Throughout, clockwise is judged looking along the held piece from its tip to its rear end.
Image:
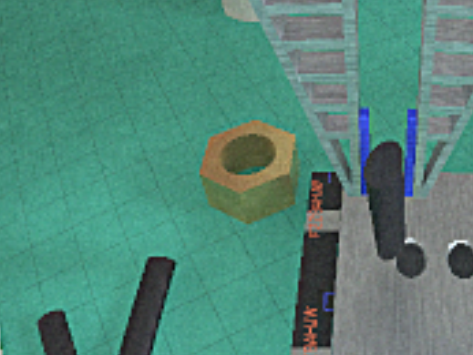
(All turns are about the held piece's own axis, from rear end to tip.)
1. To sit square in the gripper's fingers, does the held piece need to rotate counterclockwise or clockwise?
clockwise
